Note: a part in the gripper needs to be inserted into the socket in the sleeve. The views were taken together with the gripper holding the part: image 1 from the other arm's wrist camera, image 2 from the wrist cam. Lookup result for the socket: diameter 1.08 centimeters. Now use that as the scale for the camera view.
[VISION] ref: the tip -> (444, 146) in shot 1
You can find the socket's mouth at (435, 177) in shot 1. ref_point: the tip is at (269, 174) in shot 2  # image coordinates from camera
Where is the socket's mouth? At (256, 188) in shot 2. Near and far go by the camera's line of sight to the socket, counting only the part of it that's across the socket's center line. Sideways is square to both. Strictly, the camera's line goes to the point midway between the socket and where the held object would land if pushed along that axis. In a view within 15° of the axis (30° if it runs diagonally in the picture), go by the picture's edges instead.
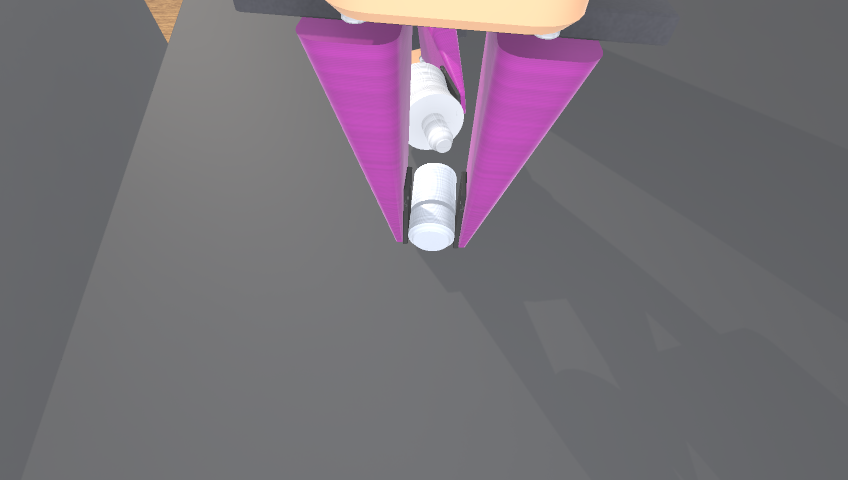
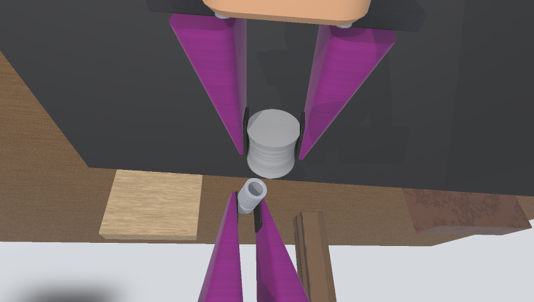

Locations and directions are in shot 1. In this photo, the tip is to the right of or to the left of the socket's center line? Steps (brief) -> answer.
Tip at (444, 146), socket at (435, 177)
Gap along the axis ≈ 18.0 mm
Pushed straight in, it lands at (442, 179)
Its miss has a component of 7.0 px to the right
Scale that way ≈ 2.64 px/mm
Offset = 7.0 / 2.64 = 2.7 mm
=> Right
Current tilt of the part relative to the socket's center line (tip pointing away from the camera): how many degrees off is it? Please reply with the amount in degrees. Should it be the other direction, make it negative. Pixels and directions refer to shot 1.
-6
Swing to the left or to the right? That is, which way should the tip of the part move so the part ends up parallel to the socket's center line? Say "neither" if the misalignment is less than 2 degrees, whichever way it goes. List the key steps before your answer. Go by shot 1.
Tip at (444, 146)
30 mm back along its center line: (424, 105)
If it were straight, that would be at (446, 99)
The difference has a component of 21.7 px to the left
At about 2.24 px/mm, that's 21.7 / 2.24 = 9.7 mm
Its back end leans asin(9.7 / 30) = 19° that way, so its tip points to the right
=> Left
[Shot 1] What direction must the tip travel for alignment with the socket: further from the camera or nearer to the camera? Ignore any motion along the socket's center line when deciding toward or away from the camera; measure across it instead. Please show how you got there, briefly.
Shot 1: tip at (444, 146), socket at (435, 177)
Shot 2: tip at (269, 174), socket at (256, 188)
Let g be the gap along the axis, d the offset away from shot 1's camera, and s the offset to the right in shot 1
s ≈ 2.7 mm
In shot 1 it looks 12.7 mm out along the axis: 0.74 g - 0.68 d + 0.01 s = 12.7
In shot 2 it looks 11.8 mm out along the axis: 0.55 g + 0.7 d + 0.46 s = 11.8
Solving: g = 18.0 mm, d = 0.9 mm
=> Nearer
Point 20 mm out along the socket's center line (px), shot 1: (437, 141)
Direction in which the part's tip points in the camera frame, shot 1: [0.26, 0.75, -0.61]
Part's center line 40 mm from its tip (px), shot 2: (273, 129)
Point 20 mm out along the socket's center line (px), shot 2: (266, 174)
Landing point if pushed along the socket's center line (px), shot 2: (259, 187)
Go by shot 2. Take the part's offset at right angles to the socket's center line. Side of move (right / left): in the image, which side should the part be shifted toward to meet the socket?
Left
